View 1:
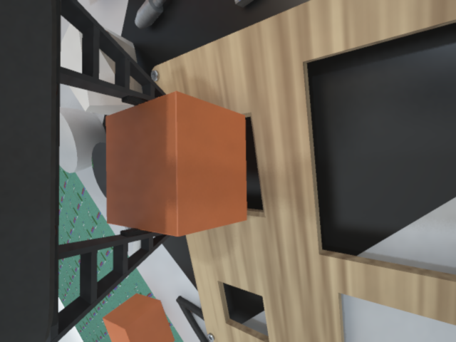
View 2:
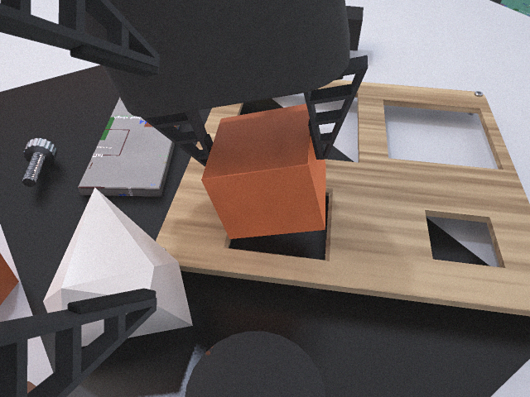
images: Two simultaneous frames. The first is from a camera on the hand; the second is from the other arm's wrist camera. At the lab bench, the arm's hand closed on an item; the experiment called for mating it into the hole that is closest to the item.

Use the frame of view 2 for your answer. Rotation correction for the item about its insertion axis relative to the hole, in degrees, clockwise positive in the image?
+2
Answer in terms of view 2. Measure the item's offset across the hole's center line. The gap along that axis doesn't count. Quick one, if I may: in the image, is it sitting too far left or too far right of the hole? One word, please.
left
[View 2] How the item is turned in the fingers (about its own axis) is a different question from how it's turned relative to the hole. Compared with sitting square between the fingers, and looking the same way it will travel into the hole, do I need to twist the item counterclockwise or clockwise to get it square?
clockwise
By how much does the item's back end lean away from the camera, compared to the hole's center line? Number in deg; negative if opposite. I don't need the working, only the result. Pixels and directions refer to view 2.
+1
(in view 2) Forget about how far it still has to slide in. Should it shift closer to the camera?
Yes
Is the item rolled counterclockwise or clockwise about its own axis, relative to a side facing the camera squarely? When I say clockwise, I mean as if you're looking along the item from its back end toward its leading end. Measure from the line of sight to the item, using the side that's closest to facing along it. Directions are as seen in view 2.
clockwise
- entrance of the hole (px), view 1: (217, 168)
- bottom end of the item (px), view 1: (208, 169)
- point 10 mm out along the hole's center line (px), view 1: (206, 172)
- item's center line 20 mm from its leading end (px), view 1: (179, 168)
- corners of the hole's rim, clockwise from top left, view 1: (178, 128), (248, 116), (262, 213), (194, 205)
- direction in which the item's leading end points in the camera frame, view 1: [0.61, 0.00, 0.79]
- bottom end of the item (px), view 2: (280, 200)
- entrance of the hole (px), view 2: (281, 216)
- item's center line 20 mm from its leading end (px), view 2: (271, 173)
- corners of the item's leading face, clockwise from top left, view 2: (243, 176), (326, 165), (325, 230), (229, 239)
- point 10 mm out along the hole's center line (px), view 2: (282, 203)
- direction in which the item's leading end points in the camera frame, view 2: [0.26, 0.71, 0.65]
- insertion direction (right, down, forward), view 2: [-0.02, 0.71, 0.70]
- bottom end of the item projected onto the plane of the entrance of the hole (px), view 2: (279, 213)
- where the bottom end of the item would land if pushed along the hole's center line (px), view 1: (219, 165)
